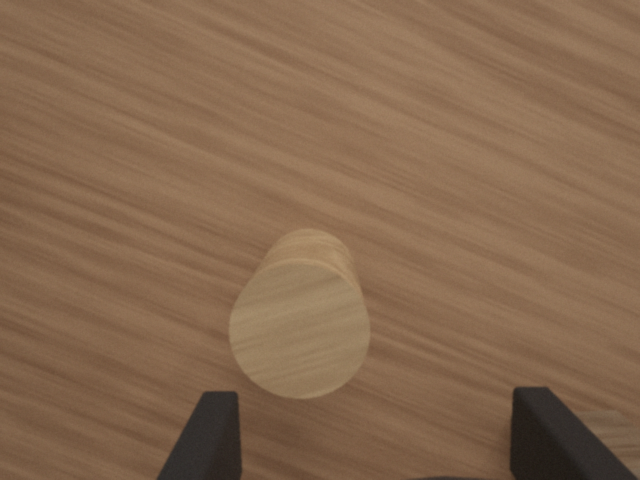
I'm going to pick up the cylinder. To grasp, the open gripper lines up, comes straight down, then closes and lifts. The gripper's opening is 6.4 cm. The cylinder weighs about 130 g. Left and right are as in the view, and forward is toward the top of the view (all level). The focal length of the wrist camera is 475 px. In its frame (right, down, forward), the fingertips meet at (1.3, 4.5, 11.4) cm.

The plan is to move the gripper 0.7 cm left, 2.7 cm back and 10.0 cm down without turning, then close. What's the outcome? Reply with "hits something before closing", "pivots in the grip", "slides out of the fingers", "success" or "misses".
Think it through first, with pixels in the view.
Open fingertips: (266, 362) and (407, 360)
Their height above the table: 6.1 cm
Way in: a finger hits the cylinder at (251, 374).
Answer: hits something before closing
